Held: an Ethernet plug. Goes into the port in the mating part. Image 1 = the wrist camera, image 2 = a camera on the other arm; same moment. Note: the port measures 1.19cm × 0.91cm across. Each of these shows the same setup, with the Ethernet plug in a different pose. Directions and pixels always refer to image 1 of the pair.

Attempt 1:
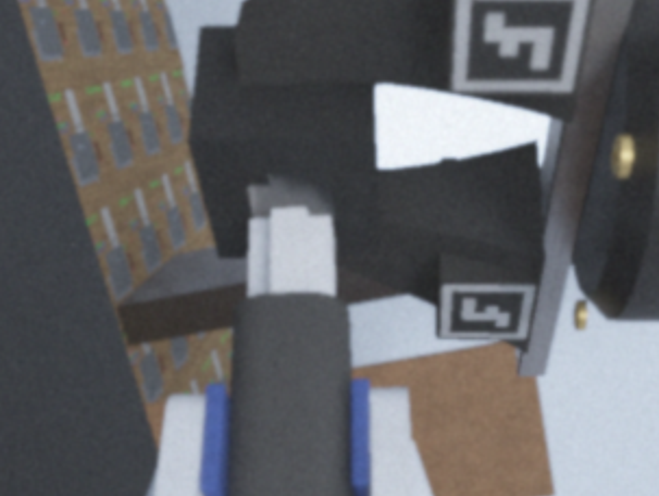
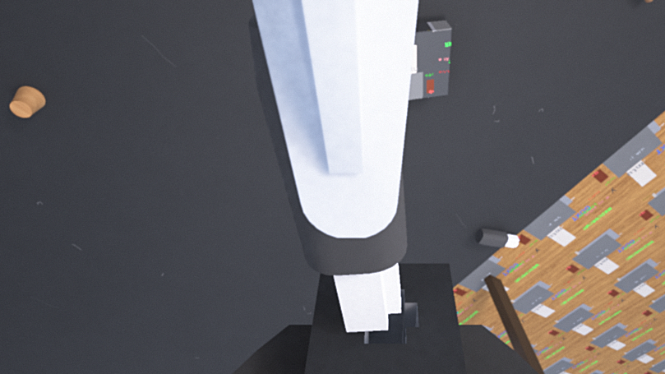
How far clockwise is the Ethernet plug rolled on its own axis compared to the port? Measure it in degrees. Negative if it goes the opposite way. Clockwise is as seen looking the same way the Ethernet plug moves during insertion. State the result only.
0

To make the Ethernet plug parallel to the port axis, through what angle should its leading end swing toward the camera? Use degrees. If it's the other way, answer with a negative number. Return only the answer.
-5

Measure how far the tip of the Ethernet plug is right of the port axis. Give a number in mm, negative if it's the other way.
+0.3

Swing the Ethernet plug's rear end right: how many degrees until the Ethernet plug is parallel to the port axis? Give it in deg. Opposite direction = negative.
-1

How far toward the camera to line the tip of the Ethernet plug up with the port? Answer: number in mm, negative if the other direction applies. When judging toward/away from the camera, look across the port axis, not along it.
+2.9

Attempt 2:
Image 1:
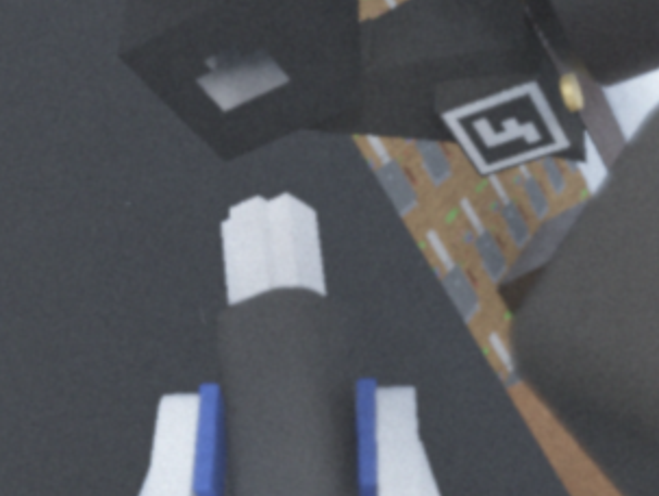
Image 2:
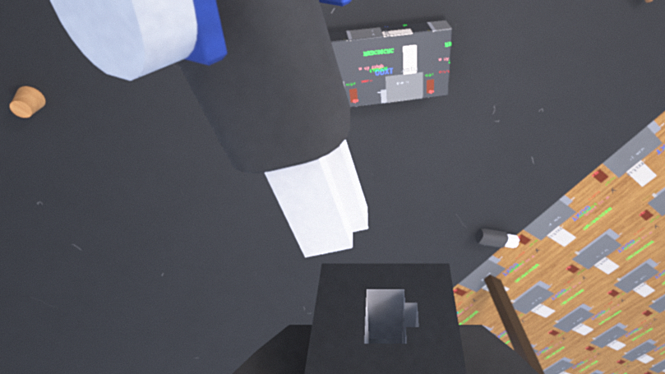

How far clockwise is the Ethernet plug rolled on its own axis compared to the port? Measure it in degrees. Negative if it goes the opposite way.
-3

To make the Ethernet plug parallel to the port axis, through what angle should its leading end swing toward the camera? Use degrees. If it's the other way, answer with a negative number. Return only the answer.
-10

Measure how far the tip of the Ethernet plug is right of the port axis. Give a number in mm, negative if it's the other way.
+4.8

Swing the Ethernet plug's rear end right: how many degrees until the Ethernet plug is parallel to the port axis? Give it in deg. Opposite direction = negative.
-8

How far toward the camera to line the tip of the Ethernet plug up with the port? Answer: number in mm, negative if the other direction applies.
+6.3
